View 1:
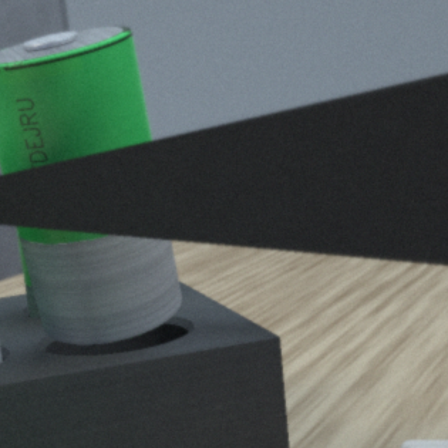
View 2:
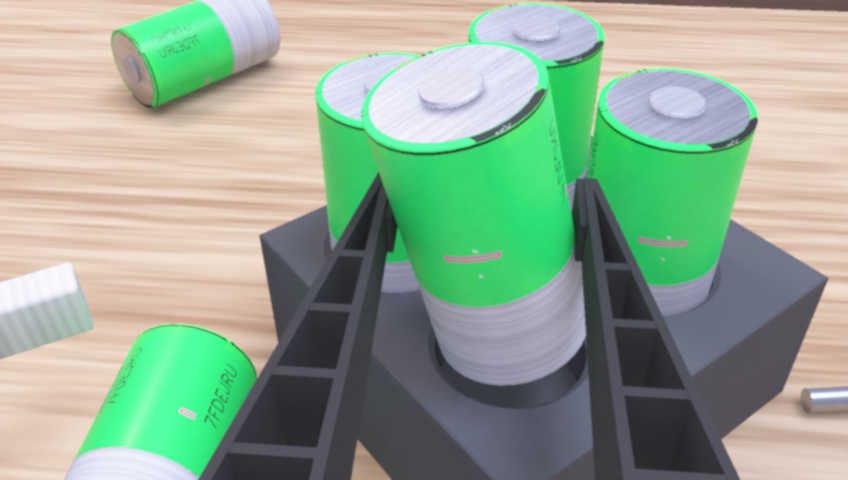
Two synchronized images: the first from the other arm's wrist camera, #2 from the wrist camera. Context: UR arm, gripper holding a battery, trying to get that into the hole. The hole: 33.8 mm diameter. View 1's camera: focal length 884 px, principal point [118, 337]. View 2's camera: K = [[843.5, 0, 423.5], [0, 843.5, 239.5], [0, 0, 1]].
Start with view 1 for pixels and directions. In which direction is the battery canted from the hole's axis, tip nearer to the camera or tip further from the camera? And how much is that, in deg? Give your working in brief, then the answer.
If it were straight, the battery would be seen about 78° from end-on
It's seen about 66° from end-on
Its top leans 78 - 66 = 12° nearer to the camera, so its tip points further from the camera
So: further, 12 degrees

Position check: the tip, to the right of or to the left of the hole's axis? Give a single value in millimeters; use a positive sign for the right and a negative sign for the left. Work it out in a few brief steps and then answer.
Tip at [112, 312], hole at [116, 333]
Gap along the axis ≈ 5.2 mm
Pushed straight in, it lands at [115, 333]
Its miss has a component of 0.7 px to the left
Scale that way ≈ 4.27 px/mm
Offset = 0.7 / 4.27 = 0.2 mm
So: -0.2

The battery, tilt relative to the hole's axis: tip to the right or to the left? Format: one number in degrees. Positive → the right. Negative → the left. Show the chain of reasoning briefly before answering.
Tip at [112, 312]
50 mm back along its center line: [63, 98]
If it were straight, that would be at [84, 91]
The difference has a component of 20.4 px to the left
At about 4.66 px/mm, that's 20.4 / 4.66 = 4.4 mm
Its top leans asin(4.4 / 50) = 5° that way, so its tip points to the right
So: 5
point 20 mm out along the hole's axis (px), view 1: [105, 249]
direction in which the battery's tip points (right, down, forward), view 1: [0.20, 0.88, 0.43]
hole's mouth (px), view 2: [510, 342]
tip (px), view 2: [512, 325]
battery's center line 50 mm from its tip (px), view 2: [465, 142]
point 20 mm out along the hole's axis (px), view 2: [516, 276]
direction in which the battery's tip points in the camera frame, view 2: [0.24, 0.73, 0.64]
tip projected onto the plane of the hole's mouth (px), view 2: [510, 342]
